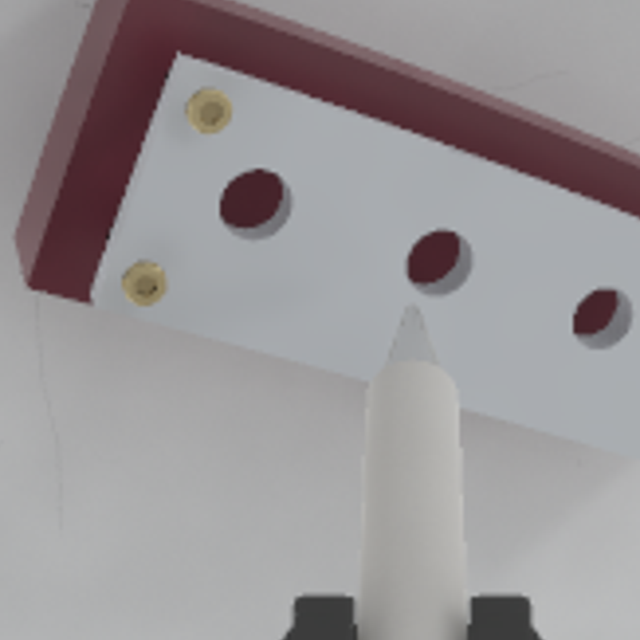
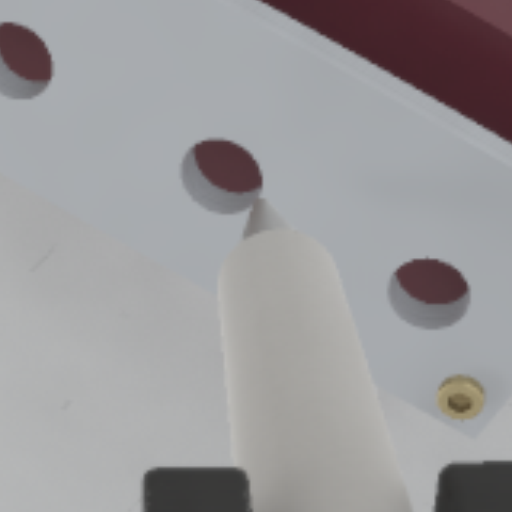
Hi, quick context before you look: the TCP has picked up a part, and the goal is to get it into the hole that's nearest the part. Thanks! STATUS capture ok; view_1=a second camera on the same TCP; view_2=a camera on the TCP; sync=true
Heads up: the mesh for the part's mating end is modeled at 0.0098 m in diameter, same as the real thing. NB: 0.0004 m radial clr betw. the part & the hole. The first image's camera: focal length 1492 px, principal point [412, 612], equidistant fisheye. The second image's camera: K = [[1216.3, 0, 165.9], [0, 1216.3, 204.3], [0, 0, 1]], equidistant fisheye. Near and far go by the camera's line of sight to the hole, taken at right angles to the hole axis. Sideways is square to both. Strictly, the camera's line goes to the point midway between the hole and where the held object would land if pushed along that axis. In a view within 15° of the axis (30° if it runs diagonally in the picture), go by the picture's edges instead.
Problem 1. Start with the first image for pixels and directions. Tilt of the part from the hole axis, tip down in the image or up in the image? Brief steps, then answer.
Tip at [412, 309]
50 mm back along its center line: [412, 535]
If it were straight, that would be at [549, 464]
The difference has a component of 63.9 px down in the image
At about 7.73 px/mm, that's 63.9 / 7.73 = 8.3 mm
Its tail end leans asin(8.3 / 50) = 10° that way, so its tip points up in the image
Final answer: Up
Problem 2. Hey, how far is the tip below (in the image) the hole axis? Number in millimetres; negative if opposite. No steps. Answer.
2.8
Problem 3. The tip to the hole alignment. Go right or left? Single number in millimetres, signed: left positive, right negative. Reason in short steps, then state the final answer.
Tip at [412, 309], hole at [439, 263]
Gap along the axis ≈ 10.0 mm
Pushed straight in, it lands at [391, 286]
Its miss has a component of 48.9 px left
Scale that way ≈ 6.51 px/mm
Offset = 48.9 / 6.51 = 7.5 mm
Final answer: -7.5
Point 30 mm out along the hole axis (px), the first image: [514, 337]
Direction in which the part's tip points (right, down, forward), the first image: [0.00, -0.68, 0.74]
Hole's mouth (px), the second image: [221, 177]
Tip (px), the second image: [261, 205]
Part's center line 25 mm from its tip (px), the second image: [280, 297]
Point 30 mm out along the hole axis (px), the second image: [141, 309]
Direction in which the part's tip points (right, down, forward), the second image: [0.00, -0.35, 0.94]
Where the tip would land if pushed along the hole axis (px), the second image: [281, 166]
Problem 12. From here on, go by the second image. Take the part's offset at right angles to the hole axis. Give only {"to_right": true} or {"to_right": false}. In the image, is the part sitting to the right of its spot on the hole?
{"to_right": true}
